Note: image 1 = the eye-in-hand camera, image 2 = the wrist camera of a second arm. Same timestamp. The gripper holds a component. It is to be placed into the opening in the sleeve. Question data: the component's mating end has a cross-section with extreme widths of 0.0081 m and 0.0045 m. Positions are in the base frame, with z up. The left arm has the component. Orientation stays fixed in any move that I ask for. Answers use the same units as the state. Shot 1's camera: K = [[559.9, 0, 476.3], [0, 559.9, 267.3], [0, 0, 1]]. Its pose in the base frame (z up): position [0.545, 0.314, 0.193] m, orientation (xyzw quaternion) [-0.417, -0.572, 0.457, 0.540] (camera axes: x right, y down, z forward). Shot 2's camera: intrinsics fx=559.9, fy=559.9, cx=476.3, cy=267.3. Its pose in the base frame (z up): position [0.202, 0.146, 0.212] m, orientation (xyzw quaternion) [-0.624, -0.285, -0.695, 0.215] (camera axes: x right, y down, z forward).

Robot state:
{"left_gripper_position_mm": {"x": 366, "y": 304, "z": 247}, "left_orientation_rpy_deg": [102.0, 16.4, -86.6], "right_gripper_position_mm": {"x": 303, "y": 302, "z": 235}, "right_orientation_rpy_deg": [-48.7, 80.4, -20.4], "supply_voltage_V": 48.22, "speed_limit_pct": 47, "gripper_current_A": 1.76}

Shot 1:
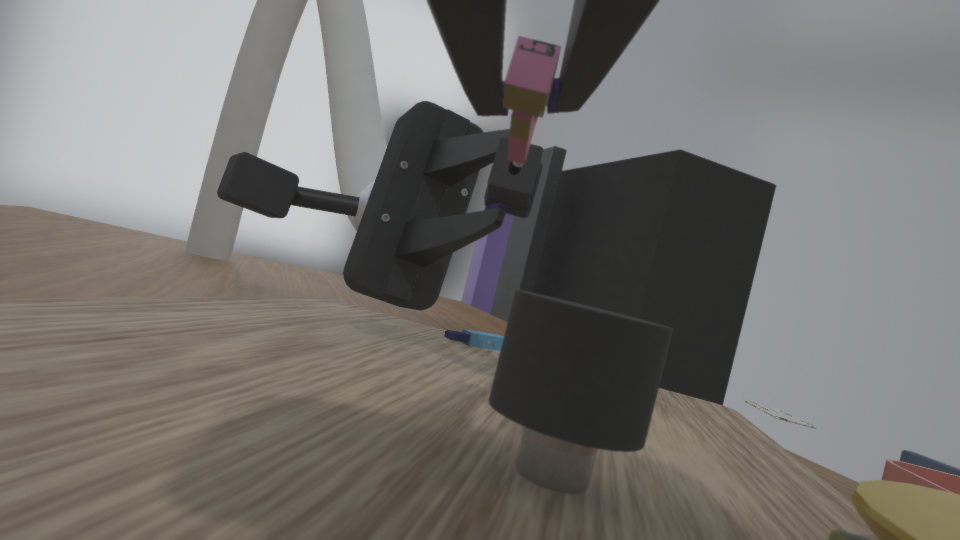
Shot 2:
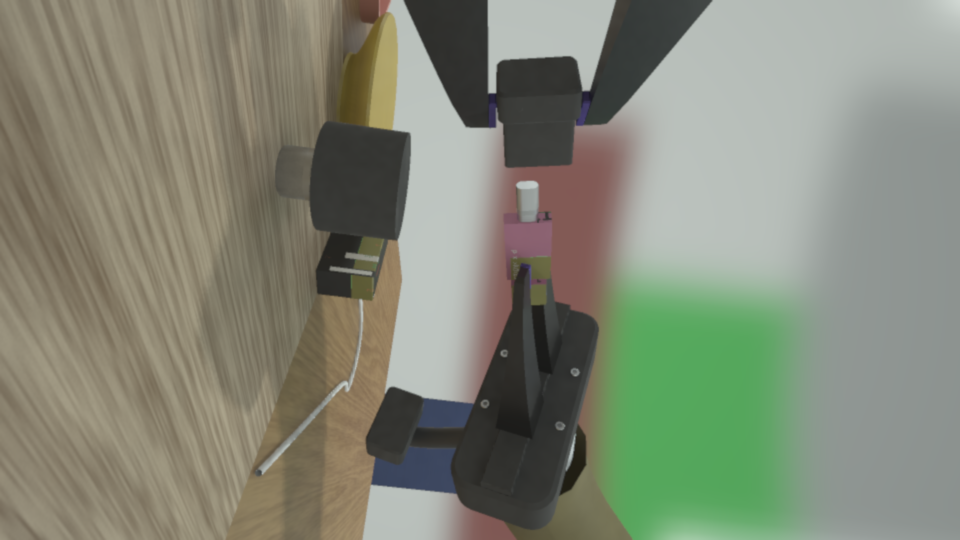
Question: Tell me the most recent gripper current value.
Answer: 1.76 A
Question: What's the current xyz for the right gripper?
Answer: {"x": 303, "y": 302, "z": 235}
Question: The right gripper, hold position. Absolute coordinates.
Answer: {"x": 303, "y": 302, "z": 235}
